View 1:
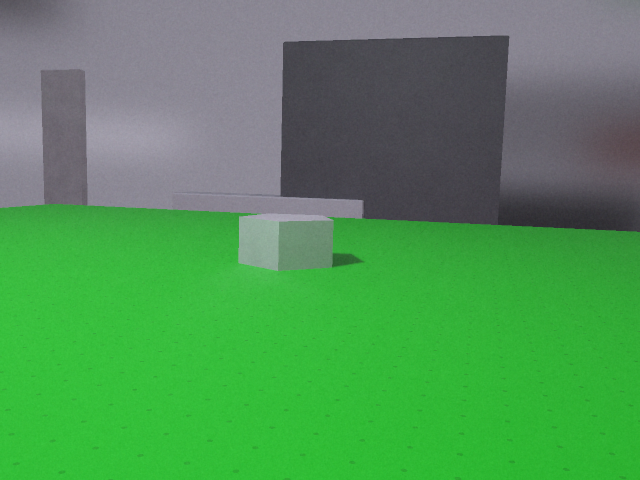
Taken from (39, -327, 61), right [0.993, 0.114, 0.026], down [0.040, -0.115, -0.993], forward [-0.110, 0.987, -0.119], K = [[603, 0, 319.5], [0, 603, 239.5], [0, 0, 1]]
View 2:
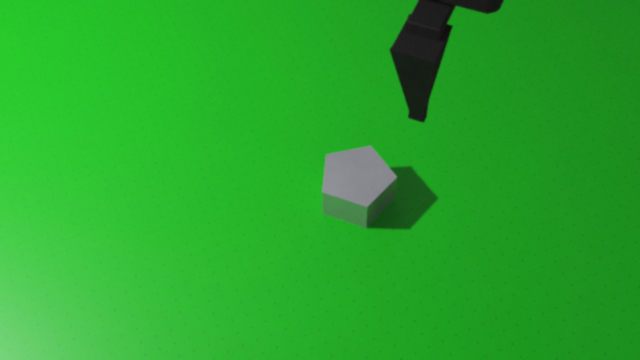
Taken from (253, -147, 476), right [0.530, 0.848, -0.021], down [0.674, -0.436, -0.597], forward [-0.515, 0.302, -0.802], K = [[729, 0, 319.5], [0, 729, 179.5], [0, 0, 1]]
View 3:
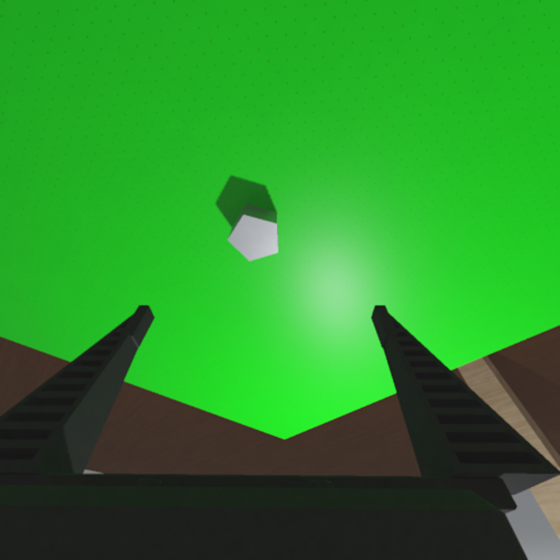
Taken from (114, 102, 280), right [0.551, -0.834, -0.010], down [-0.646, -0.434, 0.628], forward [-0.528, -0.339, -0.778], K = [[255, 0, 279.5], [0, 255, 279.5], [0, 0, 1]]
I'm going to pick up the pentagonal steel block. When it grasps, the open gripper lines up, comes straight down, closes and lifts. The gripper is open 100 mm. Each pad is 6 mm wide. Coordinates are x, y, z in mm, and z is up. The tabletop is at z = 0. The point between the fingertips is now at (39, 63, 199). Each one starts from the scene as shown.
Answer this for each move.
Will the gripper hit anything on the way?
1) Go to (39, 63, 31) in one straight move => No
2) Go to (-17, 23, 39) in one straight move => No
